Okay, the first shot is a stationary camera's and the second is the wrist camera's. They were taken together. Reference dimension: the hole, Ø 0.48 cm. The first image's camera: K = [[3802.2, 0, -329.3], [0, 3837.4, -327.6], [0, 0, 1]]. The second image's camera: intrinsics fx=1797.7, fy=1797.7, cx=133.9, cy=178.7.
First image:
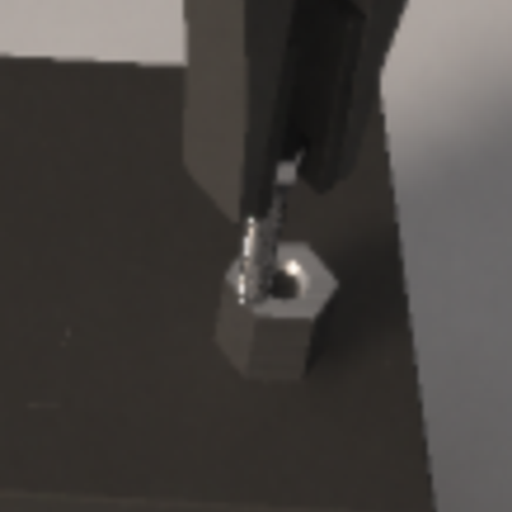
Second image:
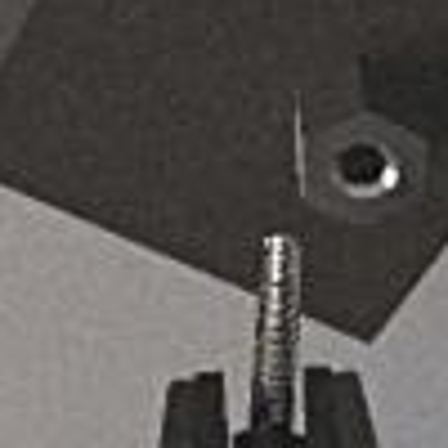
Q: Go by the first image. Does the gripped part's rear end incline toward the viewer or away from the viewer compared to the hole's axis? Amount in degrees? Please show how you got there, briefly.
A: Leading end at [253, 292]
10 mm back along its center line: [261, 241]
If it were straight, that would be at [264, 232]
The difference has a component of 8.7 px toward the viewer
At about 6.33 px/mm, that's 8.7 / 6.33 = 1.4 mm
Its rear end leans asin(1.4 / 10) = 8° that way, so its leading end points away from the viewer
Answer: 8 degrees toward
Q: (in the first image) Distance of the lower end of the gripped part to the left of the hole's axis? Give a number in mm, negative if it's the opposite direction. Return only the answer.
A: 2.9
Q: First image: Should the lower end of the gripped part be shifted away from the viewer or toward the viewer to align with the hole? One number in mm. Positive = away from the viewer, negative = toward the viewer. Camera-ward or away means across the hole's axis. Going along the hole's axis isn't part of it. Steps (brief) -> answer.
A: The first image: leading end at [253, 292], hole at [281, 279]
The second image: leading end at [283, 248], hole at [363, 170]
Let g be the gap along the axis, d the offset away from the first image's camera, and s the offset to the right in the first image
s ≈ -2.9 mm
In the first image it looks -2.0 mm out along the axis: 0.69 g + 0.72 d = -2.0
In the second image it looks 6.1 mm out along the axis: 0.56 g - 0.53 d + 0.64 s = 6.1
Solving: g = 6.1 mm, d = -8.6 mm
Answer: 8.6
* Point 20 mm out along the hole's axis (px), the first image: [303, 160]
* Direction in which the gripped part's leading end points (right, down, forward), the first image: [0.01, 0.70, 0.72]
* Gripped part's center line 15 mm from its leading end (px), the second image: [275, 362]
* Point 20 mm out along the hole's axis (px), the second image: [383, 298]
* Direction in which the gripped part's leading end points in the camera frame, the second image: [0.11, -0.63, 0.76]
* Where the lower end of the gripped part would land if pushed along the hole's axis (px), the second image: [280, 211]
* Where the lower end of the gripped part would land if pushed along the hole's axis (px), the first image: [247, 327]
